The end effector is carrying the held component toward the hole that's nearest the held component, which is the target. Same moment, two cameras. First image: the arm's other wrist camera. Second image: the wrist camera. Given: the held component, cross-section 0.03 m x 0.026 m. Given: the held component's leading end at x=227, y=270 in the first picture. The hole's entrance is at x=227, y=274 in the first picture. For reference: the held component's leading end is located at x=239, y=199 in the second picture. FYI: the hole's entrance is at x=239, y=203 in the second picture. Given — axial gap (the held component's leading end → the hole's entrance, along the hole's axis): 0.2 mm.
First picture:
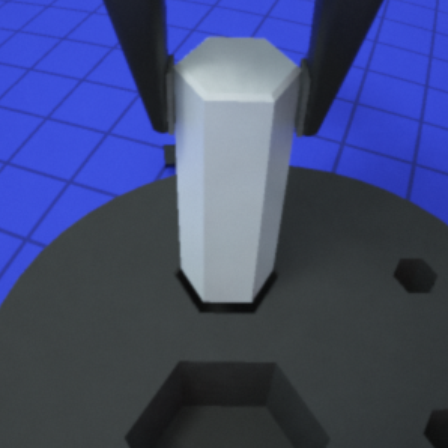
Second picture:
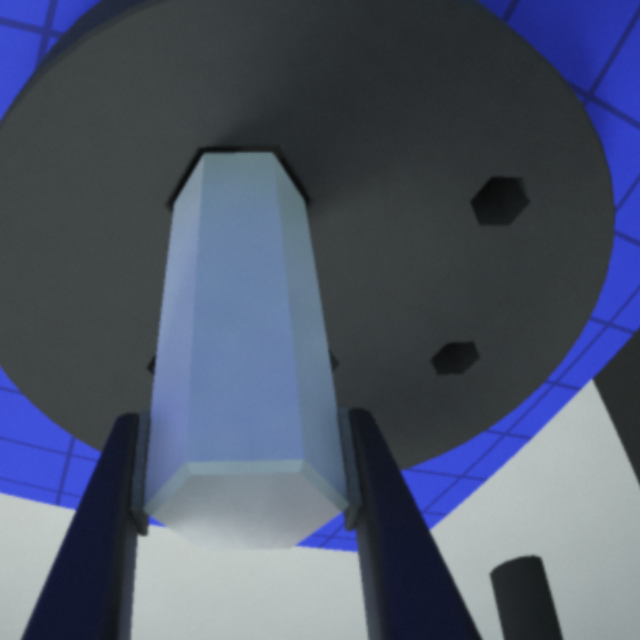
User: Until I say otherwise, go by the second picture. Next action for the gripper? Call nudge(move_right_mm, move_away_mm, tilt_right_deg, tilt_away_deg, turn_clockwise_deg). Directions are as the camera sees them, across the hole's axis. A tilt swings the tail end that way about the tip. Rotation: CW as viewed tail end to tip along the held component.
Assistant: nudge(0.0, 1.2, 0, 0, 0)
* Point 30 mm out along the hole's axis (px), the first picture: x=230, y=212
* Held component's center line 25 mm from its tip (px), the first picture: x=229, y=220
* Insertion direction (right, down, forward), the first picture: [-0.02, 0.66, 0.75]
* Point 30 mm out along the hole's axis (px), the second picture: x=241, y=287
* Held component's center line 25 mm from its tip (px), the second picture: x=240, y=267
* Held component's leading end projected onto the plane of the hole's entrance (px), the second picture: x=239, y=198
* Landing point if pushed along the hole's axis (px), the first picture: x=227, y=271
